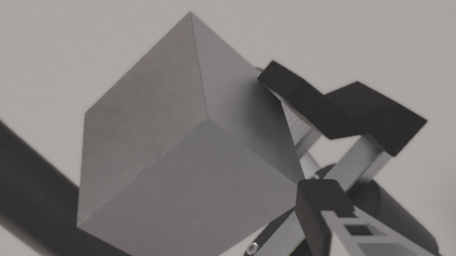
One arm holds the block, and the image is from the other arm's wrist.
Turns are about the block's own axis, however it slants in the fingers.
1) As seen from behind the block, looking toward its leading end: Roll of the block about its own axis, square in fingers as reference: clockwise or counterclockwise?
counterclockwise
